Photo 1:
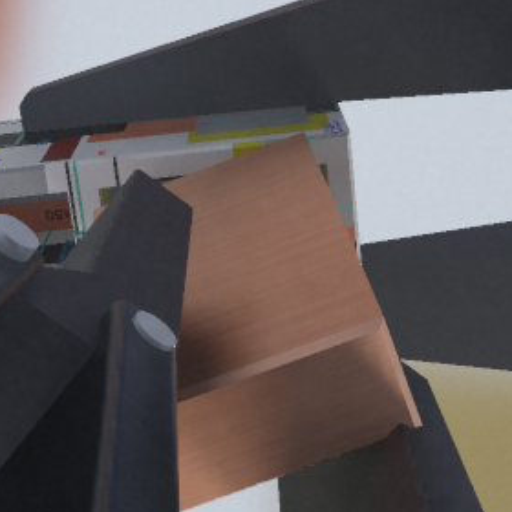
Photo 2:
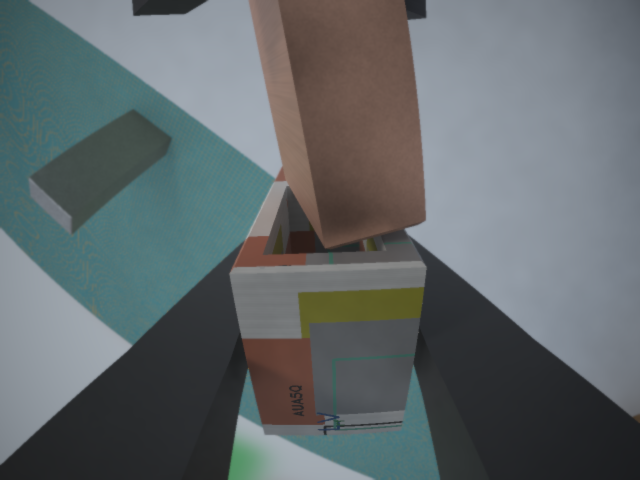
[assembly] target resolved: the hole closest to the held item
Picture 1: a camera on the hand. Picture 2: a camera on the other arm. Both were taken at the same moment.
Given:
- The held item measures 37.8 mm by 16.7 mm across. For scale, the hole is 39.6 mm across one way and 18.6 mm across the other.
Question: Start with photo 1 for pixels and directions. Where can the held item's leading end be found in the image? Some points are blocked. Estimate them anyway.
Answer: [215, 210]
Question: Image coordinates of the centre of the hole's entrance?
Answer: [218, 226]
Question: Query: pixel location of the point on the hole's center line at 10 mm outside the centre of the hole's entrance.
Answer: [217, 246]
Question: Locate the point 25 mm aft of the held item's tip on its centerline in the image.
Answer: [228, 281]
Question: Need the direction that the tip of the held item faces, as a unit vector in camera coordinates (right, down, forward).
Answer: [-0.10, -0.37, 0.92]
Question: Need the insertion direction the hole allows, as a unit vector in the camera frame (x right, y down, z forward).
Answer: [-0.01, -0.26, 0.97]
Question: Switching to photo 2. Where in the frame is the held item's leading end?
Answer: [341, 199]
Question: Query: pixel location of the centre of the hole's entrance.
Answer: [323, 209]
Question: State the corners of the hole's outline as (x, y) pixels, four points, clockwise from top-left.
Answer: [286, 186], [359, 183], [386, 250], [262, 254]
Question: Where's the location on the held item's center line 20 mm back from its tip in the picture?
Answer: [325, 99]
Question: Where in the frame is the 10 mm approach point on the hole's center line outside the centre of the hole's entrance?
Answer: [321, 160]
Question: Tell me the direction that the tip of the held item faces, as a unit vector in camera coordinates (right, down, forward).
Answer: [0.17, 0.86, 0.47]
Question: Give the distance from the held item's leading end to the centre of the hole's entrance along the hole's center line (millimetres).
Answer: 2
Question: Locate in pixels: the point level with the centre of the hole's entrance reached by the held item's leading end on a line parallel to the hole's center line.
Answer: [341, 208]
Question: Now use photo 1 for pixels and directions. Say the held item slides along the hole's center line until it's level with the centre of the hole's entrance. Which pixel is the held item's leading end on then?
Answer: [215, 206]
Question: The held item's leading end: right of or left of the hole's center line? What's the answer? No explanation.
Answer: Left
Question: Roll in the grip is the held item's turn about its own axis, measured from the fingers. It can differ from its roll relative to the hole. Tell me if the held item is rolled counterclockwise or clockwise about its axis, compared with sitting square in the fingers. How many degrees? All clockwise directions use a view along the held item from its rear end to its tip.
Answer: 32° clockwise
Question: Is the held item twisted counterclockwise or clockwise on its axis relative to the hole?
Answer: Counterclockwise
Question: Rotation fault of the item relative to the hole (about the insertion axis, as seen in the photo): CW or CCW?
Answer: CCW
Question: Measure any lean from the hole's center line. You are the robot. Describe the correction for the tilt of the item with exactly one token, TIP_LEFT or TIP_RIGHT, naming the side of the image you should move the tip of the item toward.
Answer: TIP_RIGHT
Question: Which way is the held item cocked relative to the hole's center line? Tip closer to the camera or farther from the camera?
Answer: Closer
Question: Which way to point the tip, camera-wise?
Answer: Away from the camera.
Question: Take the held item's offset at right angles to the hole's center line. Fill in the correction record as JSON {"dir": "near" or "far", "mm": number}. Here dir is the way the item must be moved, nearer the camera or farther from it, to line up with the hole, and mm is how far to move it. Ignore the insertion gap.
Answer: {"dir": "far", "mm": 4}
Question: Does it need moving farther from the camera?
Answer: Yes.
